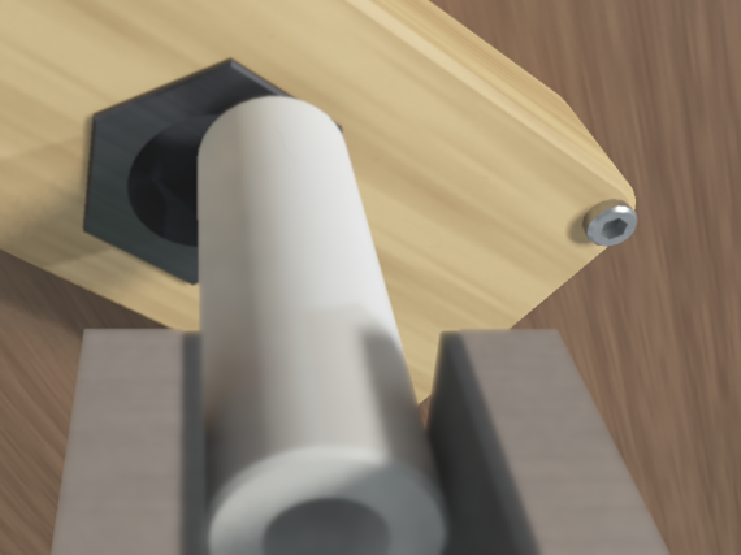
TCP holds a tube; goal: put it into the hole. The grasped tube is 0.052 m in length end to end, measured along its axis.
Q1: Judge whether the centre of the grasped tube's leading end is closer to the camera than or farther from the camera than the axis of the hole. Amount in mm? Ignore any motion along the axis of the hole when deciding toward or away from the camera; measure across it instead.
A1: Closer, 4 mm
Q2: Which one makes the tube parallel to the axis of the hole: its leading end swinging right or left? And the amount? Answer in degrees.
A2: Left, 4.2°
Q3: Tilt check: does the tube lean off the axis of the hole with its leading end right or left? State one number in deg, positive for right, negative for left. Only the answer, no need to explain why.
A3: +4.2
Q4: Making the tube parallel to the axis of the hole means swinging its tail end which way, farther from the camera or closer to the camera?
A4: Farther
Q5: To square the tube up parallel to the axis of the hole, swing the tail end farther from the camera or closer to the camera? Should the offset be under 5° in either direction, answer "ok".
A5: Farther
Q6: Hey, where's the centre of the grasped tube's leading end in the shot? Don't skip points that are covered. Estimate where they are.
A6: [272, 162]
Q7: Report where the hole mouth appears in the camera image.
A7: [210, 183]
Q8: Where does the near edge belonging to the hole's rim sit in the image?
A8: [194, 117]
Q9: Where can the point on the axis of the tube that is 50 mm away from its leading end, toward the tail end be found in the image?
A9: [322, 516]
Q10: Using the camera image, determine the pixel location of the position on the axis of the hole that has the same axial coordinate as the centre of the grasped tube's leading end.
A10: [213, 200]
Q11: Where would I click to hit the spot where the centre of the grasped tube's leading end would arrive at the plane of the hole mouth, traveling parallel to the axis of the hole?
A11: [267, 146]
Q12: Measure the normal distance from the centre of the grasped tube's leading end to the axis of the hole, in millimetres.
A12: 9 mm
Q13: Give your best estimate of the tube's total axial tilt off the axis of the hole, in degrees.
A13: 7.9°
